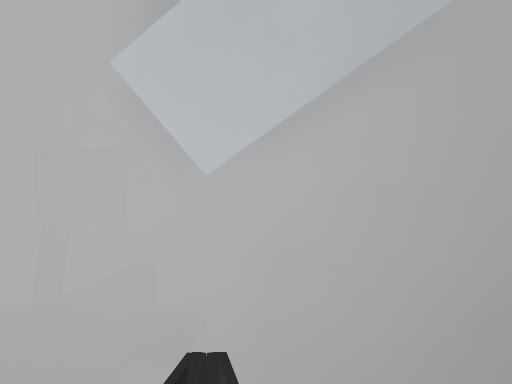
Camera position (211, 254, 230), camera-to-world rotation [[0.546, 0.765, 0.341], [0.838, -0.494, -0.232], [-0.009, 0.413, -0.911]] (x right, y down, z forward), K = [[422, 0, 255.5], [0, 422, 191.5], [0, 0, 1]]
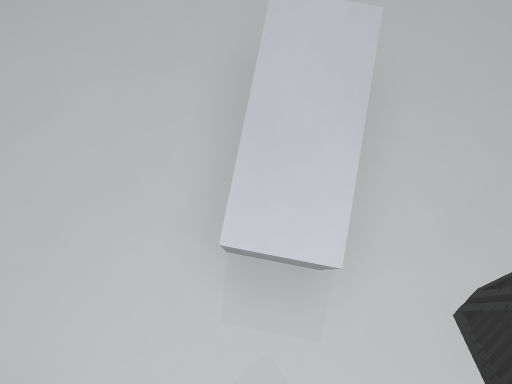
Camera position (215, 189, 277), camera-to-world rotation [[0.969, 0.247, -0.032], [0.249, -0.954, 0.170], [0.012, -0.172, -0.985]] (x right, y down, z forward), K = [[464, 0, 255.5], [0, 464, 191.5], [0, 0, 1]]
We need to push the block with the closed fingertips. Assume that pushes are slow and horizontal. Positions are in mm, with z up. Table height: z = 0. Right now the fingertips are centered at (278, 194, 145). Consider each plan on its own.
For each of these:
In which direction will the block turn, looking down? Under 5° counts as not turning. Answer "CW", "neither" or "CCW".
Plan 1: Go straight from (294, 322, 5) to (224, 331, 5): CCW
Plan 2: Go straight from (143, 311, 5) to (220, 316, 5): CW
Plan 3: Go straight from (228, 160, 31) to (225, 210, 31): neither
